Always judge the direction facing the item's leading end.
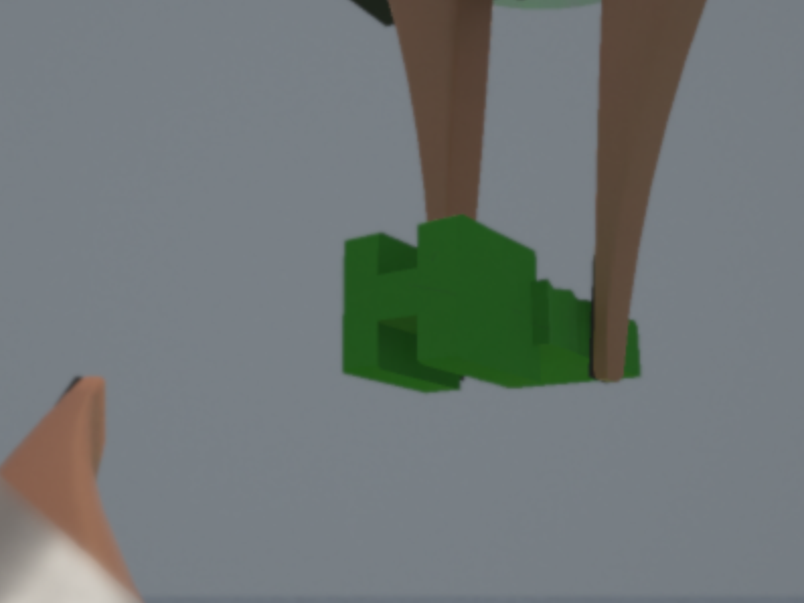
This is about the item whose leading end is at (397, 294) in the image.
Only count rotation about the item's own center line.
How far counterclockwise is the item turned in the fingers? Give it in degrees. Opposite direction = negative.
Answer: 5.5

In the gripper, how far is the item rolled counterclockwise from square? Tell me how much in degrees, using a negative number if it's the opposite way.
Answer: 5.5
